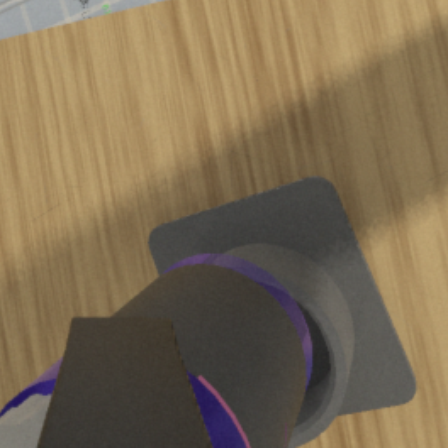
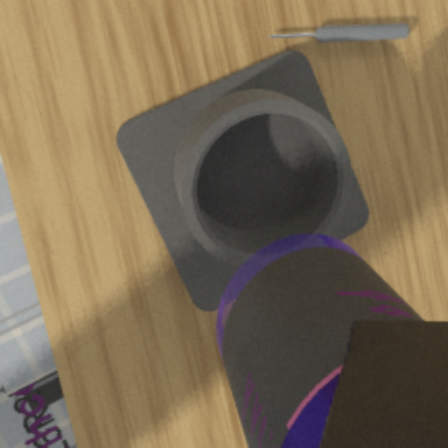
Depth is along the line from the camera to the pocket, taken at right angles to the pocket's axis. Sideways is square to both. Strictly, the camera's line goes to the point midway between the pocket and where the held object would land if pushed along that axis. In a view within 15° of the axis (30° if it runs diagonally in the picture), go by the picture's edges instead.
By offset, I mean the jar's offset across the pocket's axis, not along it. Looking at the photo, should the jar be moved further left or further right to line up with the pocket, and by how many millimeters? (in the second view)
Further right, 4 mm

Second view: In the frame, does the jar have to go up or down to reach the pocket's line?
It has to go up in the frame.

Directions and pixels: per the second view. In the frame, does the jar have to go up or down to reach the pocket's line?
It has to go up in the frame.

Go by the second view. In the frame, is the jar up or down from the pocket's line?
It's down from the line in the frame.
